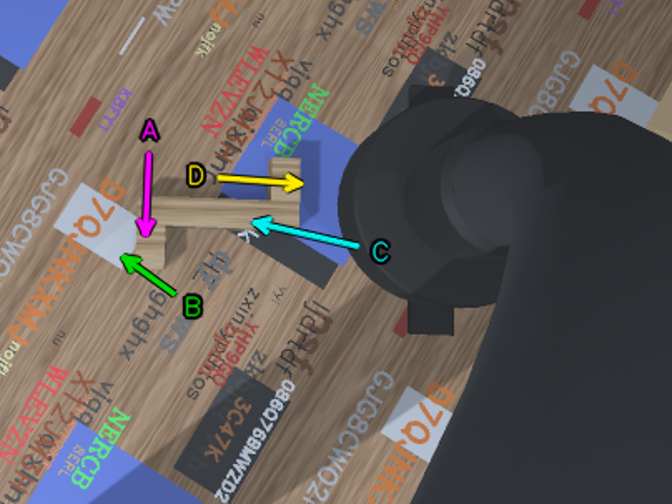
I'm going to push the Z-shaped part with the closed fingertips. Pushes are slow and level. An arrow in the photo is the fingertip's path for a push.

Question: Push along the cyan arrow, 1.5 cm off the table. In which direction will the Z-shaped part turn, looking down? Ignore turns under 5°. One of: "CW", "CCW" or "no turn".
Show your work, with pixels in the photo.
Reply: The push goes from (356, 246) to (255, 222).
In the photo, it goes mostly left.
The center of mass is at (217, 214).
The push's line passes through the center of mass.
Pushing left, through the center of mass, slides it with almost no turn.
Answer: no turn
